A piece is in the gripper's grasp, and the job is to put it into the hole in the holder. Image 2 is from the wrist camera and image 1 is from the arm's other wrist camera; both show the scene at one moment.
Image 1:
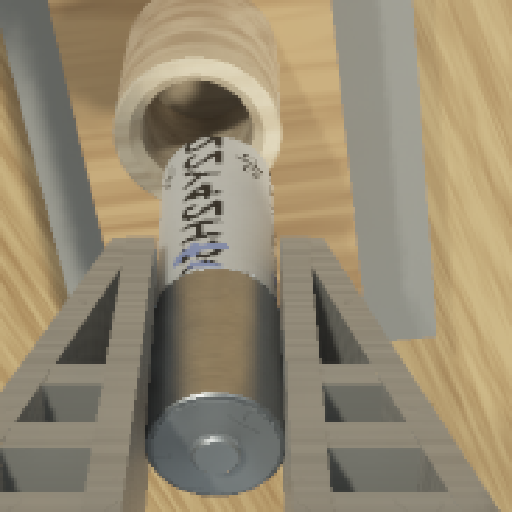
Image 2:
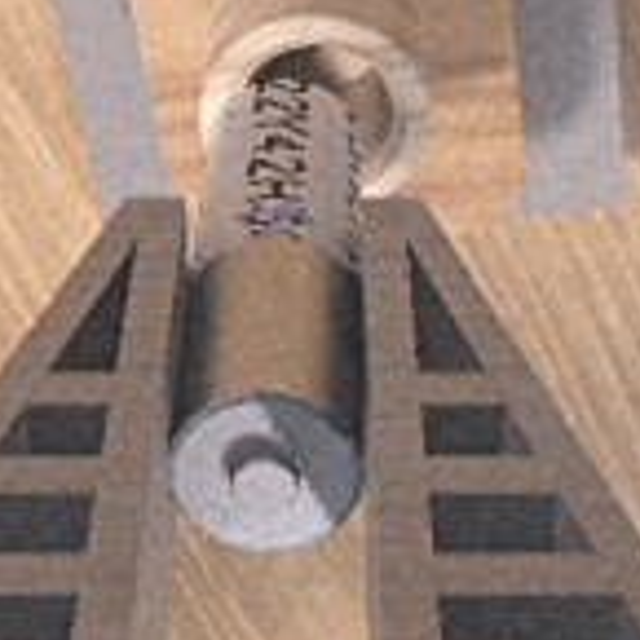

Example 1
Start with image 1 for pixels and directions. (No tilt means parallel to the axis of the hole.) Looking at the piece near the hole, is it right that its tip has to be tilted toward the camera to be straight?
No
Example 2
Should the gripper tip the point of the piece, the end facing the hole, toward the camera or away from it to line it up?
Away from it
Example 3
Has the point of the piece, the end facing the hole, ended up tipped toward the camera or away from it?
Toward the camera
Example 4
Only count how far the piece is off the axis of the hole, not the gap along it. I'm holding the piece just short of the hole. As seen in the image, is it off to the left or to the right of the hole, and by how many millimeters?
To the right, 3.1 mm
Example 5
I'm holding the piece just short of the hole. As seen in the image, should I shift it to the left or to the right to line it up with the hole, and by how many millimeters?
To the left, 3.1 mm
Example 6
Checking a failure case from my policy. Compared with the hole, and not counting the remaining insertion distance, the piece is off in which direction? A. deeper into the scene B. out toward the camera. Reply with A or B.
A
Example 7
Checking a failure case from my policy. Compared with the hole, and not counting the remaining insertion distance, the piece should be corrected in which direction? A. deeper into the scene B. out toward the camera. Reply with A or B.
B
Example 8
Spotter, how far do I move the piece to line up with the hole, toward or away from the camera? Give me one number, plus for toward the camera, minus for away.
+2.1 mm
